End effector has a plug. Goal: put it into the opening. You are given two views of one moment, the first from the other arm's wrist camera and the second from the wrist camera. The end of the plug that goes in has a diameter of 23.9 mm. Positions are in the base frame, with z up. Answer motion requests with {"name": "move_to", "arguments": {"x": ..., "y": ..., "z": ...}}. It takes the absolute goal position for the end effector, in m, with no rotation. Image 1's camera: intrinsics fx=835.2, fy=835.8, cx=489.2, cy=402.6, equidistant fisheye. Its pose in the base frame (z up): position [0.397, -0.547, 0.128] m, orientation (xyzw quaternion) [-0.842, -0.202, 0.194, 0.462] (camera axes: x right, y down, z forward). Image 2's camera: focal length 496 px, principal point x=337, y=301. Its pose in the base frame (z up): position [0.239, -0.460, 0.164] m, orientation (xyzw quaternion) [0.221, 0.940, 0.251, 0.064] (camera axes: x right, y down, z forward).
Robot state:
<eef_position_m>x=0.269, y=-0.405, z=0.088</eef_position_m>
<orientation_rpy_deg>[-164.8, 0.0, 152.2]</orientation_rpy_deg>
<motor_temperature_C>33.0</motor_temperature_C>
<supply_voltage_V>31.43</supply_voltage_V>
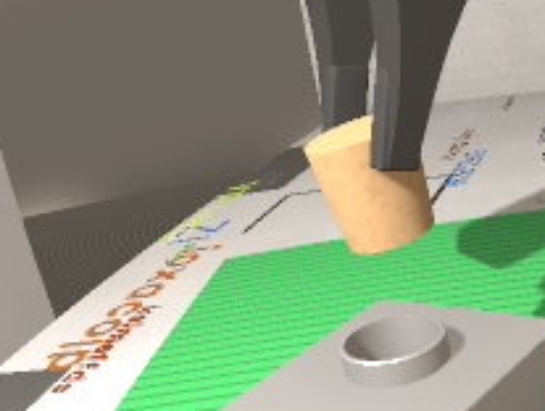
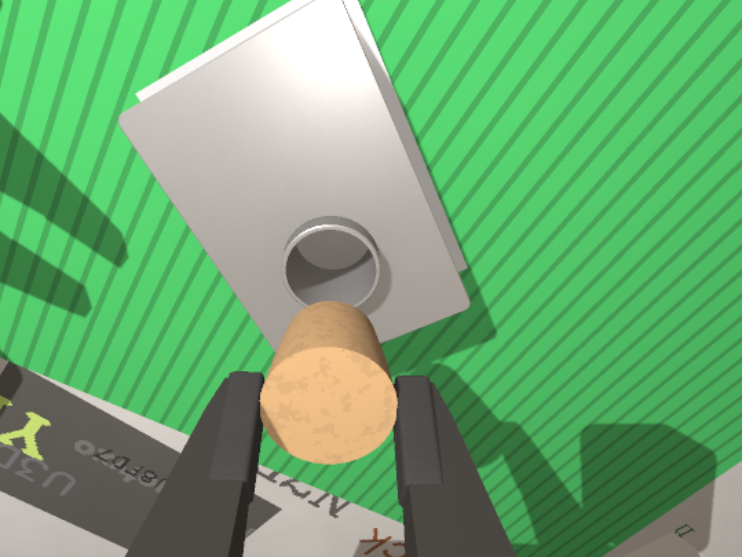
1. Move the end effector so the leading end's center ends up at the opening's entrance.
{"name": "move_to", "arguments": {"x": 0.267, "y": -0.410, "z": 0.062}}
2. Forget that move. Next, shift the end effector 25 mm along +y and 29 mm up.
{"name": "move_to", "arguments": {"x": 0.269, "y": -0.380, "z": 0.117}}
